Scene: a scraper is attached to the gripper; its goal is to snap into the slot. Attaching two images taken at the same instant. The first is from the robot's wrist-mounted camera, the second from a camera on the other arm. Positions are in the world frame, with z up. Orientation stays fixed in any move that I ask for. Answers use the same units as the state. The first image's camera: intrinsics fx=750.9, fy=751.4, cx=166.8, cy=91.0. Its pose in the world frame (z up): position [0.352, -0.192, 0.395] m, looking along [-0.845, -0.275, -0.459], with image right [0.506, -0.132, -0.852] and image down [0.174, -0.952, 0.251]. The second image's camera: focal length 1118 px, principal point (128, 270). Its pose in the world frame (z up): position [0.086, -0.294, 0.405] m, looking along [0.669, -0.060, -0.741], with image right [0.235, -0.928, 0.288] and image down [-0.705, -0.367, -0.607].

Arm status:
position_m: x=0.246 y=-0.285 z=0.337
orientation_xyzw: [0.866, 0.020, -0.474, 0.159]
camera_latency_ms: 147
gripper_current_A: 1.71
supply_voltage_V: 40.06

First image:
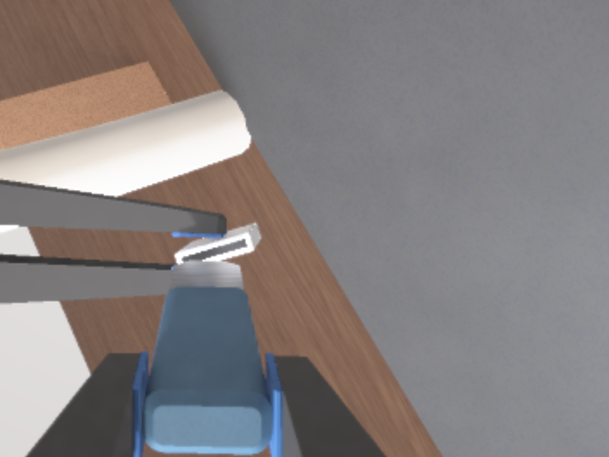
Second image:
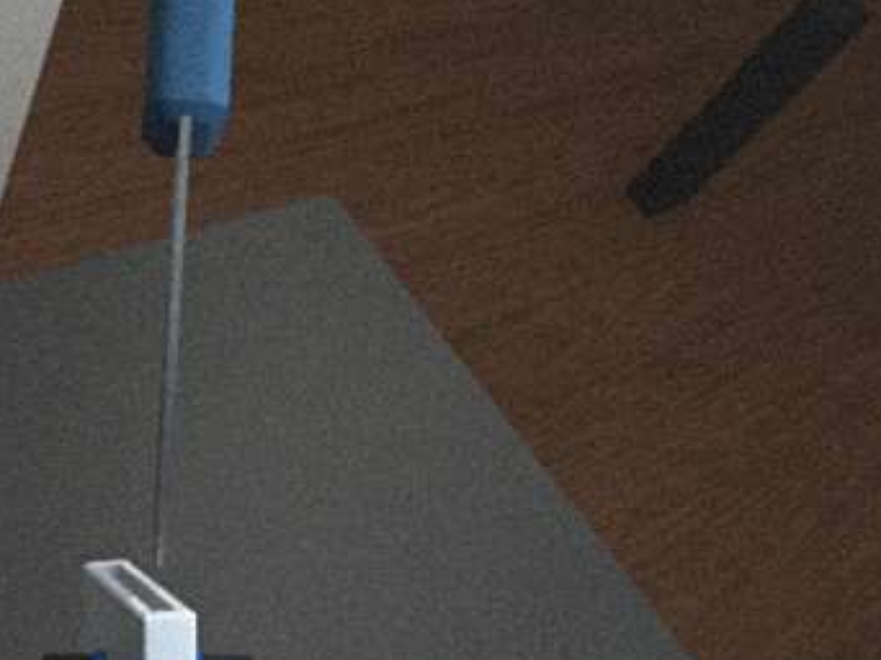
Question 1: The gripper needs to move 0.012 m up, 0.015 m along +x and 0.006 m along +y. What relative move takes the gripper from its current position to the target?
x=0.015 y=0.006 z=0.012
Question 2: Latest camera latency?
147 ms
